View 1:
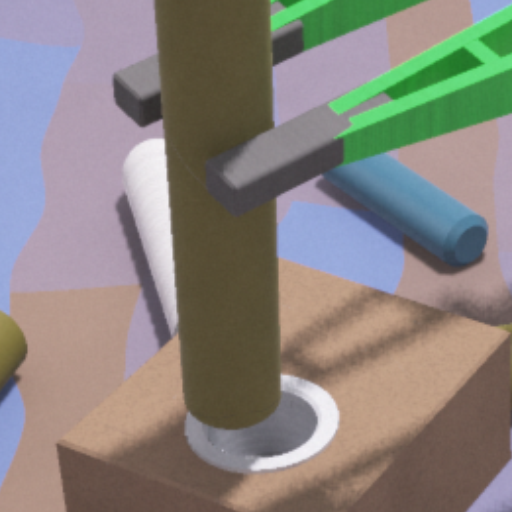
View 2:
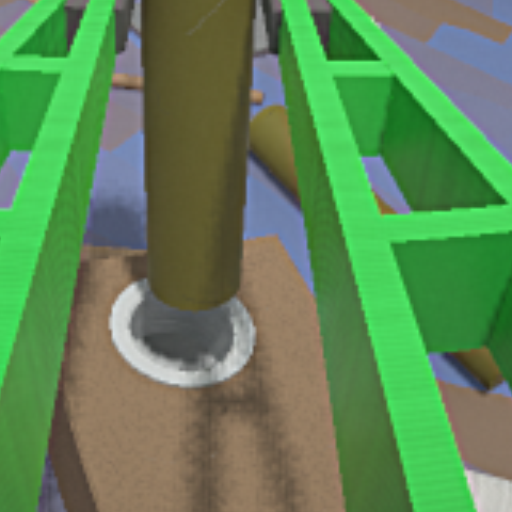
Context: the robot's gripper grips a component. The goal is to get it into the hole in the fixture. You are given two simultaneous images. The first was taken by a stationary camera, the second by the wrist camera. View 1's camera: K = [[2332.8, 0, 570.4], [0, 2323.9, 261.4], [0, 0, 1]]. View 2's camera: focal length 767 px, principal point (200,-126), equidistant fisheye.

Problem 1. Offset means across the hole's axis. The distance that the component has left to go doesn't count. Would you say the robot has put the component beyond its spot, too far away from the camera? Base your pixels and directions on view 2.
Yes

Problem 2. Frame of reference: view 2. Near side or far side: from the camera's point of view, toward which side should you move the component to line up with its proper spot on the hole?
Near side

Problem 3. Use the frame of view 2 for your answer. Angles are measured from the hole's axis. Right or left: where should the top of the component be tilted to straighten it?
right

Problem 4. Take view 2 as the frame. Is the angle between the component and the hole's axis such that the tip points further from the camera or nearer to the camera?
Nearer

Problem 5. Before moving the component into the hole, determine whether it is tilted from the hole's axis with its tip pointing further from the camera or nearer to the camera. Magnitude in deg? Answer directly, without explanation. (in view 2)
Nearer, 2.3°
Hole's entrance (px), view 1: (262,420)
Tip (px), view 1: (232,392)
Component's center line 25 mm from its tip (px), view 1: (228,303)
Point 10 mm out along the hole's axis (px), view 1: (258,380)
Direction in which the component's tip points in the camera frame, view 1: [-0.07, 0.70, 0.71]
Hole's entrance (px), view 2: (183,326)
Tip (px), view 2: (194,278)
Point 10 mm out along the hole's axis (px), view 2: (191,298)
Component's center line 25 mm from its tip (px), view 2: (195,185)
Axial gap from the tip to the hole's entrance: 10 mm
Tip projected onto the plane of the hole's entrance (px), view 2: (186,306)
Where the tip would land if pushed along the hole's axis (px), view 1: (236,431)

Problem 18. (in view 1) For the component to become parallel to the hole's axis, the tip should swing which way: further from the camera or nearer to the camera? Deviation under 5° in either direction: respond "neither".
Nearer

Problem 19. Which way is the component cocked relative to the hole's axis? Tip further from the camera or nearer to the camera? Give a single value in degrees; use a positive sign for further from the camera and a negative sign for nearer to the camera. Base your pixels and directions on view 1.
10.5
